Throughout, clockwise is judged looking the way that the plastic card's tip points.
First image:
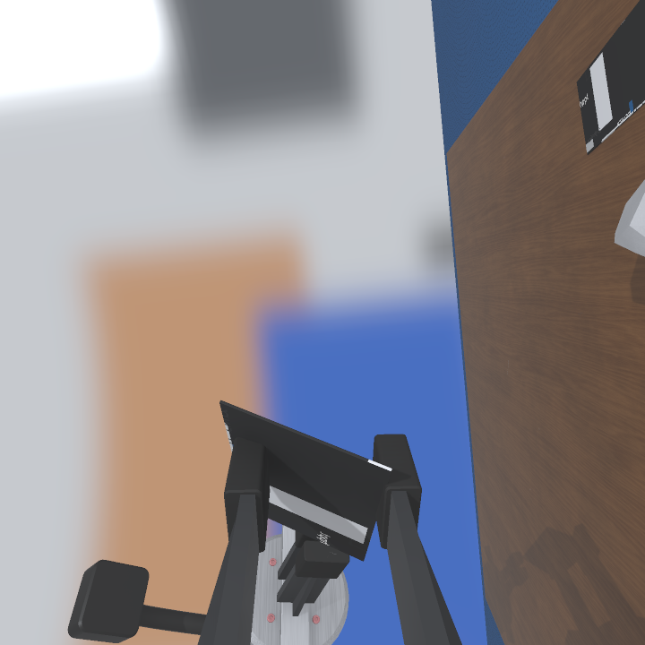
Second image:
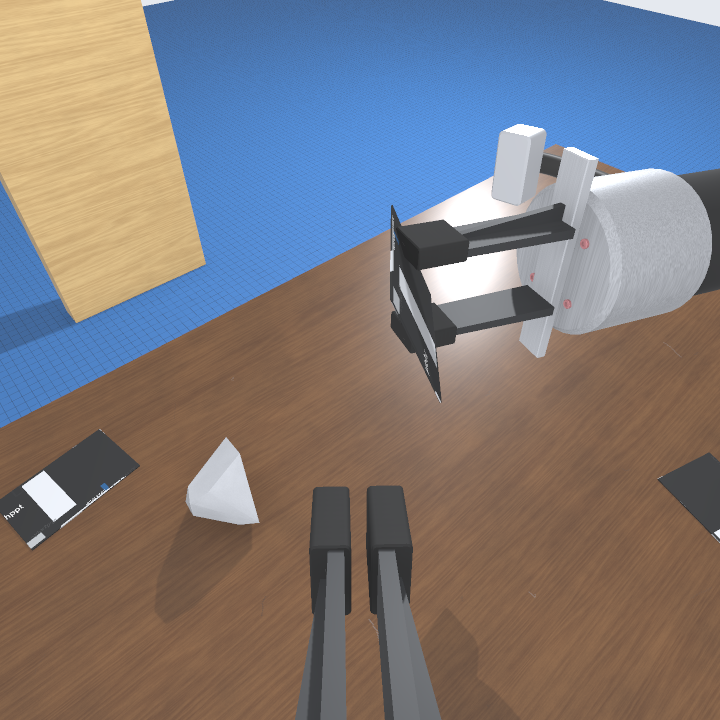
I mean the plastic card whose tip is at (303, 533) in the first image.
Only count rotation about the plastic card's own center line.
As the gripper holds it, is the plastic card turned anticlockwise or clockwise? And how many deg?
Clockwise, 24.8°
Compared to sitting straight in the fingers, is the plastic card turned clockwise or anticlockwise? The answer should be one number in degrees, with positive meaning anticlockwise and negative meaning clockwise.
-24.8
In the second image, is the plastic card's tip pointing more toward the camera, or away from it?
Toward
